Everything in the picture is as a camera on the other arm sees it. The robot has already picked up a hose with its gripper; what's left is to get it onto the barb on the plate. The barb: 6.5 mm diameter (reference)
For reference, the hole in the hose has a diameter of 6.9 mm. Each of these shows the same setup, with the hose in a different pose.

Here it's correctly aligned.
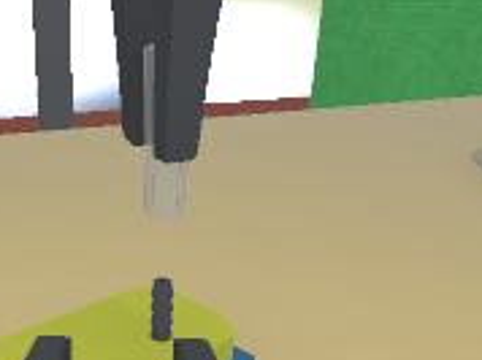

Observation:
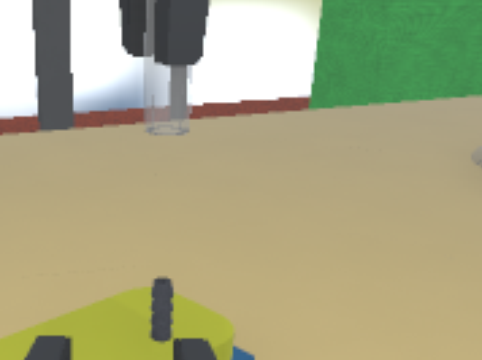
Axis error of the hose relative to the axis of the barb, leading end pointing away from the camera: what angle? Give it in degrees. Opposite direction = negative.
0

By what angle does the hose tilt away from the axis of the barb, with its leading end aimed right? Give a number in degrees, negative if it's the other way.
0

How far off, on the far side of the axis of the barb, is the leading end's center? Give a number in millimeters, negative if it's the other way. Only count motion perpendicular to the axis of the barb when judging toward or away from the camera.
0.1

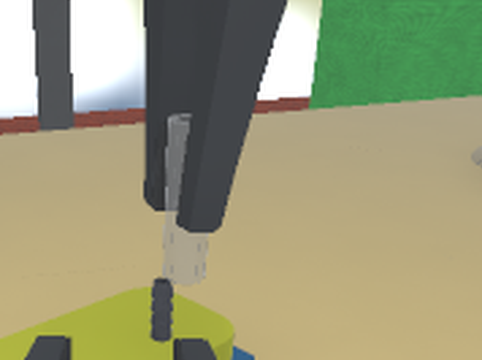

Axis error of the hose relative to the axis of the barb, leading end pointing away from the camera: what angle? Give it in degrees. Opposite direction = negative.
1

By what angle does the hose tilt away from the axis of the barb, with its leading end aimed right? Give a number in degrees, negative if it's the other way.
0

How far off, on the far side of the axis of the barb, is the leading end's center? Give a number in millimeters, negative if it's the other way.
-5.8

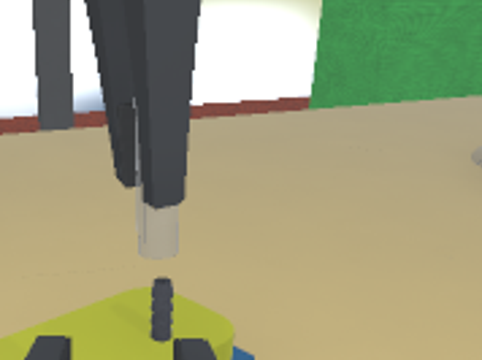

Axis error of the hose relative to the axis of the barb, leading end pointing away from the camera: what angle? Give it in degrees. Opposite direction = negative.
-2

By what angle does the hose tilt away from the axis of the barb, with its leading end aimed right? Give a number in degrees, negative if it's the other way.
2

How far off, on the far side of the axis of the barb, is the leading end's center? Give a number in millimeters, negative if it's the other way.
2.5

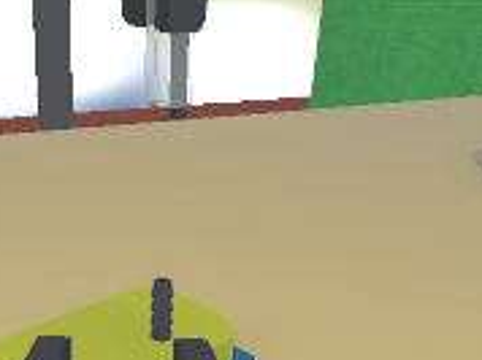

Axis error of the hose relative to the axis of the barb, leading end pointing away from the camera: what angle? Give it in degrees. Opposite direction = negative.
0

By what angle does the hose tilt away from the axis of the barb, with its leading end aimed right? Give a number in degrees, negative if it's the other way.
0

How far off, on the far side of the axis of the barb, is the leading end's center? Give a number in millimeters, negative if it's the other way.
-1.5

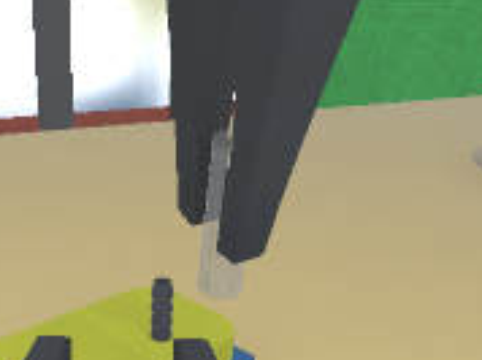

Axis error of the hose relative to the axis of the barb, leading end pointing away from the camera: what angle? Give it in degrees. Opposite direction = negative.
12

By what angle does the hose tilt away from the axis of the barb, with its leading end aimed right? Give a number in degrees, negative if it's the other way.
-2

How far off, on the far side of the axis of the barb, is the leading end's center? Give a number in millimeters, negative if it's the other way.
-9.8

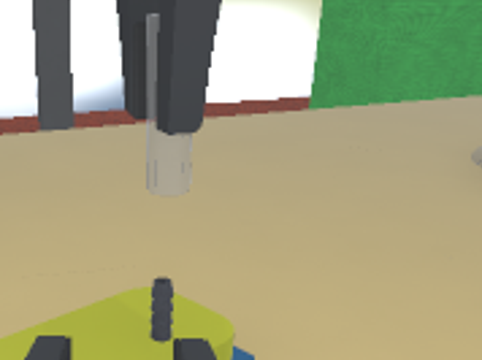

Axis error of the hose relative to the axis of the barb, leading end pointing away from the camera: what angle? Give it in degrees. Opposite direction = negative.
0

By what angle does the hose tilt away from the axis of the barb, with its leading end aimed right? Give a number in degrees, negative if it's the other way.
0

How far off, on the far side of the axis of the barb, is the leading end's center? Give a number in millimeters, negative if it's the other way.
-1.5

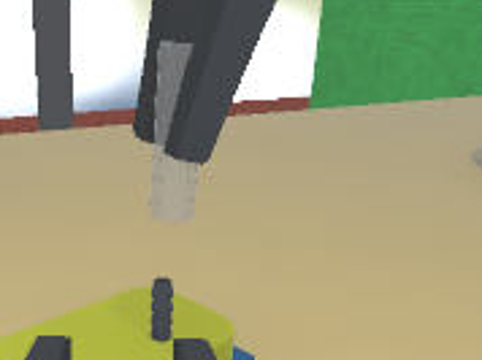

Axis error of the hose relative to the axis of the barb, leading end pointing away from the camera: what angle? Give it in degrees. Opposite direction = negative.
-3

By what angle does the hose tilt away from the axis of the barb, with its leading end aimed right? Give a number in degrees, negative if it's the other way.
-2

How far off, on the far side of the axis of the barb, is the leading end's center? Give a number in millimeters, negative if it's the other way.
-5.0
